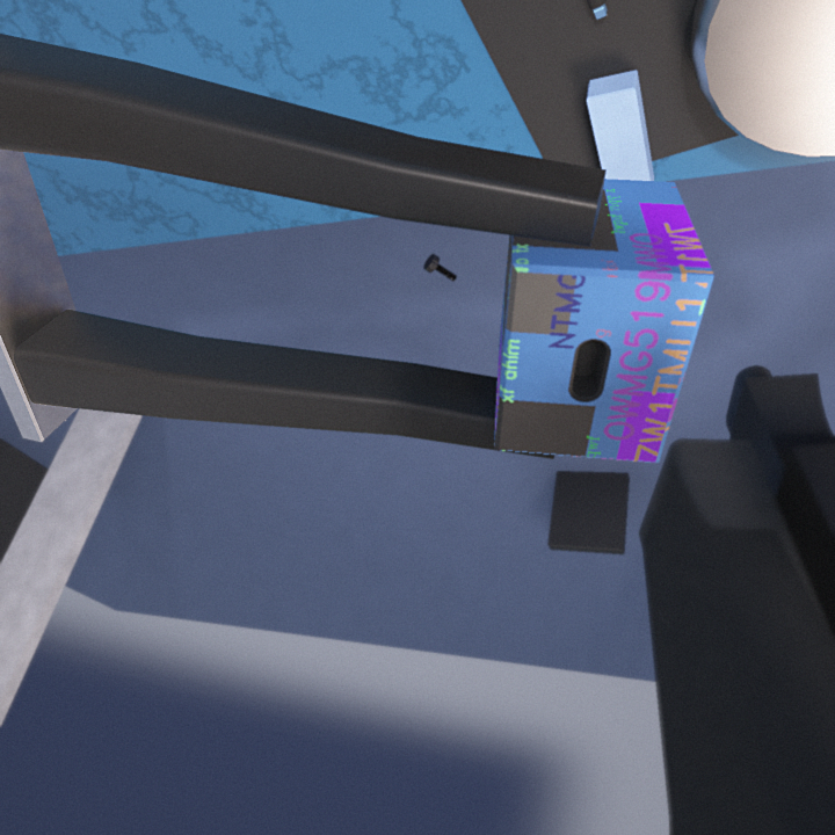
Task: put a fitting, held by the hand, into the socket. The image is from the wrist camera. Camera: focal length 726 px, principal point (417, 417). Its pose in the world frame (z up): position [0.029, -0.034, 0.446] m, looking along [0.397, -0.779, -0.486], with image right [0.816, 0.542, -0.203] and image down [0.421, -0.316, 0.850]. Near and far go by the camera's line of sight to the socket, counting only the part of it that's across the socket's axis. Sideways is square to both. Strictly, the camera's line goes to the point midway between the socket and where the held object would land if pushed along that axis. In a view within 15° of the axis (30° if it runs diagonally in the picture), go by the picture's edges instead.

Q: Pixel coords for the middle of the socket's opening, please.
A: (589, 371)
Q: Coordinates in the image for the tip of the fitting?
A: (746, 397)
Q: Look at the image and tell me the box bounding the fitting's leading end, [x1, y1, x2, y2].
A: [725, 365, 768, 426]
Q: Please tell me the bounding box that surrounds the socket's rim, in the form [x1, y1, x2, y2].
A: [572, 342, 607, 399]
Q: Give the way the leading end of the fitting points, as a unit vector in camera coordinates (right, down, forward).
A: [0.03, -0.69, 0.72]
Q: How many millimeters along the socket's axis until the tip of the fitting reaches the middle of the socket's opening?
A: 19.1 mm
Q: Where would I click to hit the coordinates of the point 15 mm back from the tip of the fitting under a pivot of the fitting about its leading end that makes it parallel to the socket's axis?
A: (781, 486)
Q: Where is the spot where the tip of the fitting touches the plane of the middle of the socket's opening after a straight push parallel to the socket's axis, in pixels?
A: (713, 313)
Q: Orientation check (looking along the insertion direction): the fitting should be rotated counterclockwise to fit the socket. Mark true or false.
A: False
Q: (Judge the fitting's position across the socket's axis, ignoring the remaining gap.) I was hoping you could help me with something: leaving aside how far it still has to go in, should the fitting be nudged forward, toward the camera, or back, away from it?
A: back
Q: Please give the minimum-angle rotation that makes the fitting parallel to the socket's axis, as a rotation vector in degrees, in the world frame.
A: [-1, -6, 2]
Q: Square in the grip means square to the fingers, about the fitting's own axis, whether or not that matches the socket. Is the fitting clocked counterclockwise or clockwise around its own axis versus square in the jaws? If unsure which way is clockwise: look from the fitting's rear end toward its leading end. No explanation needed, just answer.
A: counterclockwise
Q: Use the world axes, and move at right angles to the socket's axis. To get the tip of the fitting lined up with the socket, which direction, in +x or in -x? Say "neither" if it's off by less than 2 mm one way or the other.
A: -x
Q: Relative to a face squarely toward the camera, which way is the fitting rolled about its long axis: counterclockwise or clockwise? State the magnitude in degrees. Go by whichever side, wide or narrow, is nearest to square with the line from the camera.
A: 26° clockwise
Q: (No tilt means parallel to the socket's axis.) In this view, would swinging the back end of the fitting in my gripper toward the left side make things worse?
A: No
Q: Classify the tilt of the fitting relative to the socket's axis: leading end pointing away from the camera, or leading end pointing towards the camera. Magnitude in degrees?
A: 6° towards
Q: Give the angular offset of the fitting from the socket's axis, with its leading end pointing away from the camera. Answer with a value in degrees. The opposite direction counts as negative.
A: -6
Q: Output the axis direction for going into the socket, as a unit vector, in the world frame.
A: [0.13, -0.34, -0.93]
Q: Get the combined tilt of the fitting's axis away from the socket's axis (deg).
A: 7
